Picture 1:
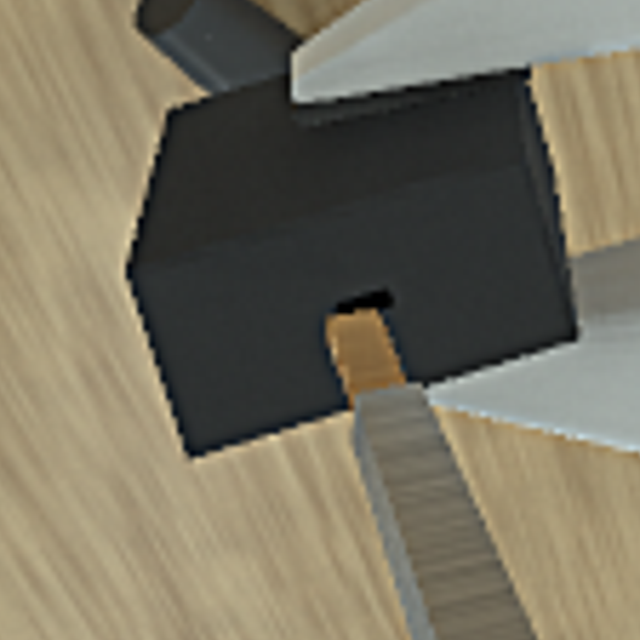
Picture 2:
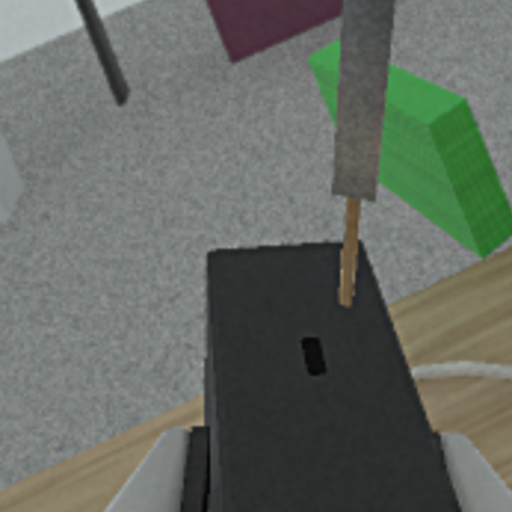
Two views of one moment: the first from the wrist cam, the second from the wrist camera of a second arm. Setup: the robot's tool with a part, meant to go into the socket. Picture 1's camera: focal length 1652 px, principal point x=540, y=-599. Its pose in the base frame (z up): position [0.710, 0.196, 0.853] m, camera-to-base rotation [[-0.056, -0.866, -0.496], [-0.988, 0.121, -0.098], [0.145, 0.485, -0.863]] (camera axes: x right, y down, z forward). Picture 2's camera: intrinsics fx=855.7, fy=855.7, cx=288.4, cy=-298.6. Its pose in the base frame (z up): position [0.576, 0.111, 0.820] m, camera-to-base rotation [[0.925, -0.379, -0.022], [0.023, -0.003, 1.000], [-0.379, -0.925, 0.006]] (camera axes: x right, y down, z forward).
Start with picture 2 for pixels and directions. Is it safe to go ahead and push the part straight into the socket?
Not yet. Swing the part's rear end 3 degrees to the left and 15 degrees further from the camera, pivoting on its tip. Roll it 17 degrees anticlockwise, as seen from its rear end. Shift the part 3.8 mm to the left and 0.7 mm nearer to the camera. Then guide it straight in.

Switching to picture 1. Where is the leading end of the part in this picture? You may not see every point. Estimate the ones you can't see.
x=351, y=320

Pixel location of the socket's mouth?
x=364, y=305

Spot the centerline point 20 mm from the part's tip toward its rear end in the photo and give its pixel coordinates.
x=401, y=452

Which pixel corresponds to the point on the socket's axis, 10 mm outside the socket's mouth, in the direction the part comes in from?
x=361, y=374

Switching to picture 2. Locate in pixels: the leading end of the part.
x=347, y=286

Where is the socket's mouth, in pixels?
x=313, y=355

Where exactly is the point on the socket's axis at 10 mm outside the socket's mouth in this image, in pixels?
x=314, y=265

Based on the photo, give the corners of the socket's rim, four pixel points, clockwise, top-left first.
x=300, y=337, x=319, y=336, x=328, y=374, x=308, y=376

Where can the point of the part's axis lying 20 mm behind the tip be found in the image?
x=359, y=135

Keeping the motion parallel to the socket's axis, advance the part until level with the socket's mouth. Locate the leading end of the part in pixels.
x=346, y=352

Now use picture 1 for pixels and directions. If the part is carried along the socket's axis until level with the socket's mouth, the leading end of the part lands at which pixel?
x=353, y=271
